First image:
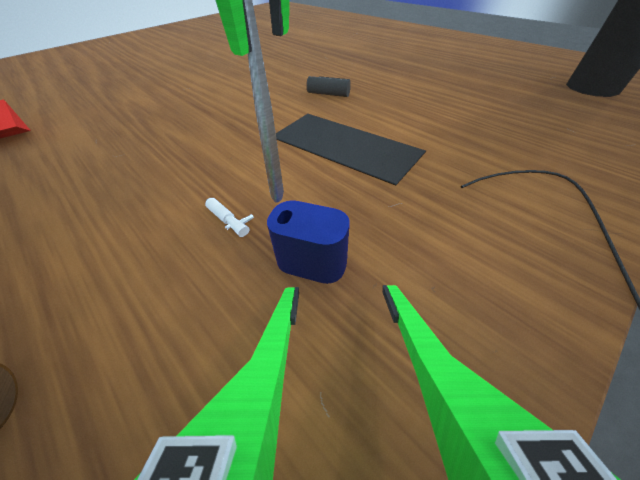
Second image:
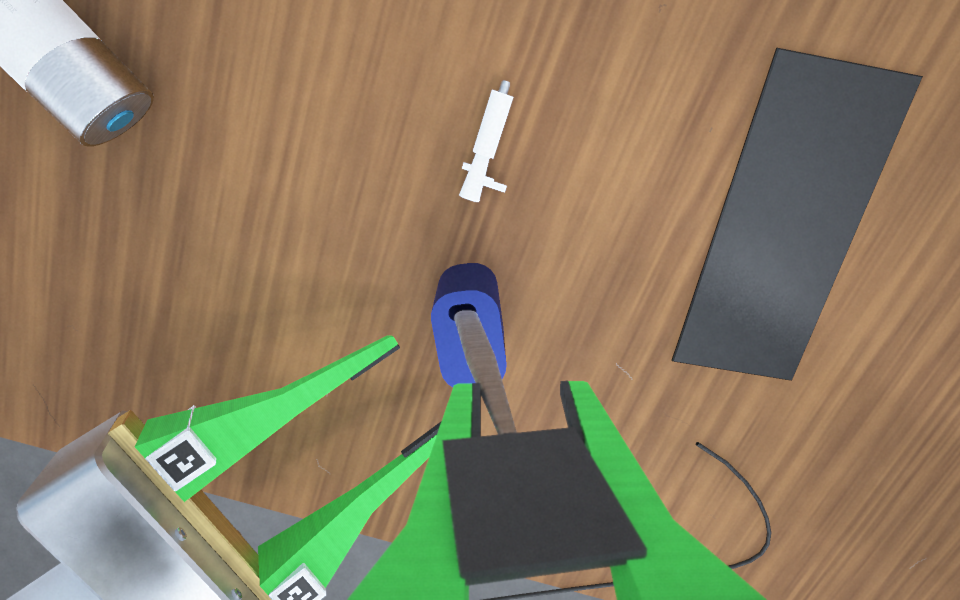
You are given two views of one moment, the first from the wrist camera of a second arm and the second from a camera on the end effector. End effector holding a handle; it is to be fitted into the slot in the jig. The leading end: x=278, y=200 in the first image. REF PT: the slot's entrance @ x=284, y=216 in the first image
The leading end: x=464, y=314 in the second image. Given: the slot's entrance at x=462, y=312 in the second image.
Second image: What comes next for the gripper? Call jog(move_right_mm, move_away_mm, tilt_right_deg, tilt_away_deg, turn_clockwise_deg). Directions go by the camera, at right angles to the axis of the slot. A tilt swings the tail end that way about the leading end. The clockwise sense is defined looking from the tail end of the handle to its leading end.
jog(-1.1, 3.6, -8, 5, -6)
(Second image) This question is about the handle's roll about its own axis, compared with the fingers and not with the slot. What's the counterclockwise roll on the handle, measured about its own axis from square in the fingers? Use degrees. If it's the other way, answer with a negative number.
0
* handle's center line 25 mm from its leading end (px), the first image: x=271, y=155
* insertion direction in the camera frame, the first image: [0.03, 0.65, 0.76]
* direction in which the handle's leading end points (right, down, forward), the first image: [0.04, 0.76, 0.65]
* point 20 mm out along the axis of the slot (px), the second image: x=460, y=333
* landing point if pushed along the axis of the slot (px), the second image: x=465, y=304
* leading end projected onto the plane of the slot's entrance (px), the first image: x=280, y=213
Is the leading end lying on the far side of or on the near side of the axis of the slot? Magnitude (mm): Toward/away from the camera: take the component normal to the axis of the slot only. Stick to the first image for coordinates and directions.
3.3 mm to the far side
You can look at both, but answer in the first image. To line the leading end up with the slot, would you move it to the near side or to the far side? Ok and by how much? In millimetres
3.3 mm to the near side
